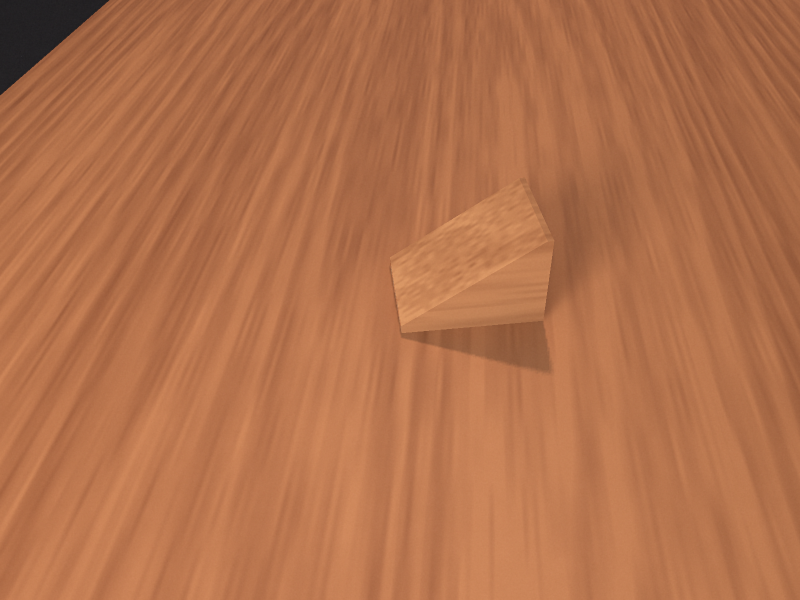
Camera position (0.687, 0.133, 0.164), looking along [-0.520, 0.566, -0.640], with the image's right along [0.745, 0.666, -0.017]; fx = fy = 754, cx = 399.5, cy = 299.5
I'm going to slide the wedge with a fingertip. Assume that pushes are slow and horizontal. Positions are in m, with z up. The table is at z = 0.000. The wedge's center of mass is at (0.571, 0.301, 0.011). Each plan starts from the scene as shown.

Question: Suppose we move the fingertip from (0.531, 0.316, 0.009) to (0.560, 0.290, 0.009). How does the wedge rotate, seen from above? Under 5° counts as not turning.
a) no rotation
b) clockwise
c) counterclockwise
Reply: c

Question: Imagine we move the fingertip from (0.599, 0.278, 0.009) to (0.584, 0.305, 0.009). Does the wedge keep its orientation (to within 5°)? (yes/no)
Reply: no

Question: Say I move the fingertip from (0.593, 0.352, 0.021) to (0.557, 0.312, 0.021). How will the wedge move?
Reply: It slides, and turns counterclockwise by about 35° (seen from above).

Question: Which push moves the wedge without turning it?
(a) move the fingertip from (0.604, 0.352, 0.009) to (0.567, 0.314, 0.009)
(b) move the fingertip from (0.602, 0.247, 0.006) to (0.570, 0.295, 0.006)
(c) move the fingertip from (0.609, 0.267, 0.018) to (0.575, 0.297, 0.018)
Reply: (c)
